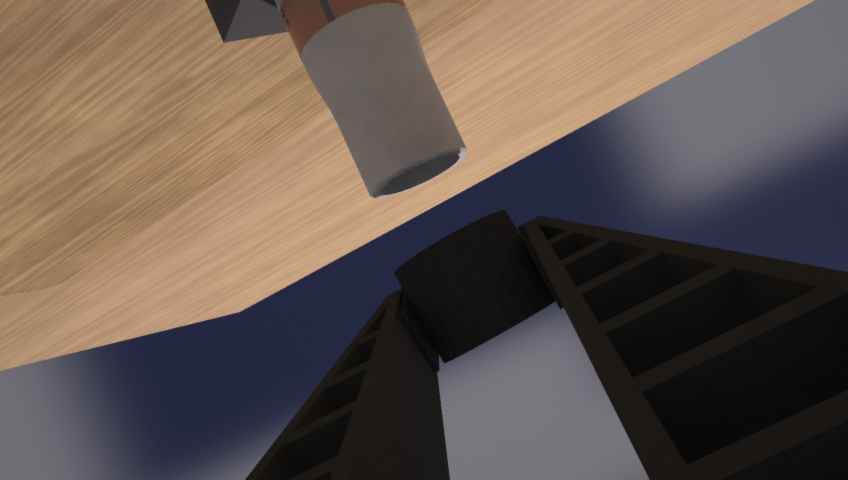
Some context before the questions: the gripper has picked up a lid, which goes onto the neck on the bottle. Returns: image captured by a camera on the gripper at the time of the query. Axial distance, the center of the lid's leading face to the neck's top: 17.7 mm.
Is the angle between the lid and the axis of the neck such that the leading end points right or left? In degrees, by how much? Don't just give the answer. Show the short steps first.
Leading end at (450, 242)
20 mm back along its center line: (492, 316)
If it were straight, that would be at (485, 319)
The difference has a component of 6.9 px right
At about 4.27 px/mm, that's 6.9 / 4.27 = 1.6 mm
Its rear end leans asin(1.6 / 20) = 5° that way, so its leading end points left
Answer: Left, 5°
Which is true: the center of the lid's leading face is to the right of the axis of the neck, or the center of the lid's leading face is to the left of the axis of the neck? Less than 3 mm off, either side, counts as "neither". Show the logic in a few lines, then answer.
Leading end at (450, 242), neck at (419, 175)
Gap along the axis ≈ 17.7 mm
Pushed straight on, it lands at (419, 176)
Its miss has a component of 0.9 px left
Scale that way ≈ 4.17 px/mm
Offset = 0.9 / 4.17 = 0.2 mm
Answer: neither
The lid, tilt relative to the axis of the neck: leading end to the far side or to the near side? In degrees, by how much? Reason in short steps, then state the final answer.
If it were straight, the lid would be seen about 84° from end-on
It's seen about 84° from end-on
Its rear end leans 84 - 84 = 0°
Answer: 0°
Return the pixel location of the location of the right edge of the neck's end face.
(466, 153)
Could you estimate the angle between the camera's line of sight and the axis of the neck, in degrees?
79°
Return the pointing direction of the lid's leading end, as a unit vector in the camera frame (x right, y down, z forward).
[-0.49, -0.86, 0.13]
